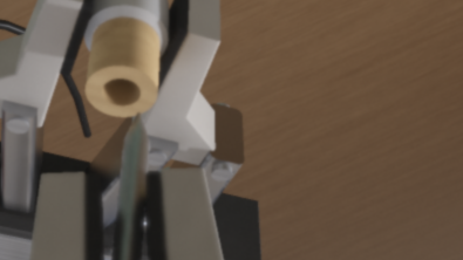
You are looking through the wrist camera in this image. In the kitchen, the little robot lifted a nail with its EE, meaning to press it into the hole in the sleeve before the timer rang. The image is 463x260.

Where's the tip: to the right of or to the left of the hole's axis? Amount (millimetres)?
3.2 mm right

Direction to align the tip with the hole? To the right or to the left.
left

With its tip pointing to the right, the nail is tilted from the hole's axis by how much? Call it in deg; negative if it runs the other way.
1

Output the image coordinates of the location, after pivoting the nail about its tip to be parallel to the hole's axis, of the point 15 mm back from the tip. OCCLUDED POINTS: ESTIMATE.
(134, 186)

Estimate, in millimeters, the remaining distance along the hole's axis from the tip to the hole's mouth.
4.6 mm

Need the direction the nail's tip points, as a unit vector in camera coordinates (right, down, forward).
[0.05, -0.75, 0.66]

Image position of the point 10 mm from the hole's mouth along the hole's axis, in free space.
(117, 136)

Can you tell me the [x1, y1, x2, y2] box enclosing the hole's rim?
[102, 78, 140, 105]

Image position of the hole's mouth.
(121, 92)

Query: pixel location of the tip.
(139, 113)

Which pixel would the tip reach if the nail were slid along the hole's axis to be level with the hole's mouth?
(140, 93)
